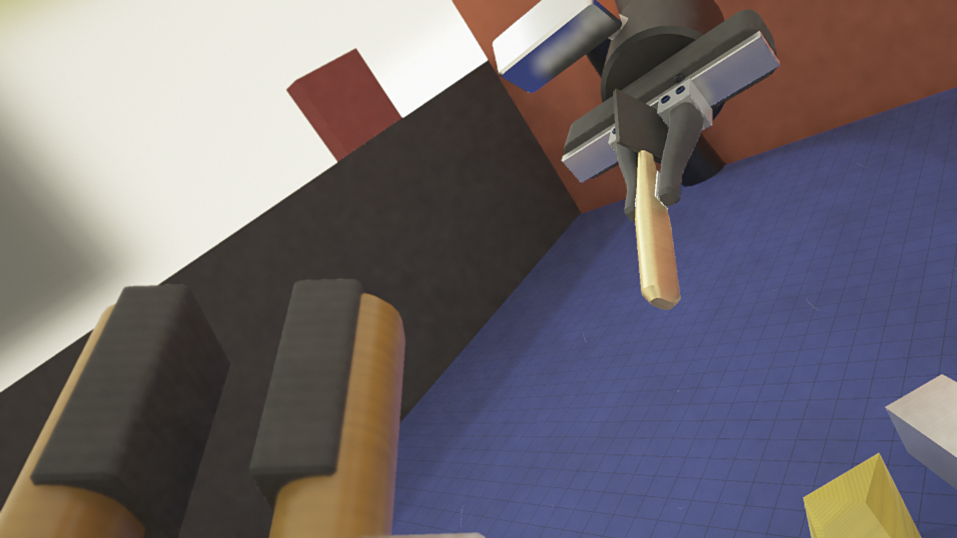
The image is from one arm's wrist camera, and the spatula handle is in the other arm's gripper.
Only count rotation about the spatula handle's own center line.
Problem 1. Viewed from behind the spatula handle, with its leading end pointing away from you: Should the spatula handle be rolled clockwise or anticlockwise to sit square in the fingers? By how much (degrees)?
Anticlockwise, 19°
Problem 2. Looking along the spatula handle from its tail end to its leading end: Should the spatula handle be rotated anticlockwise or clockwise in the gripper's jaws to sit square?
Anticlockwise
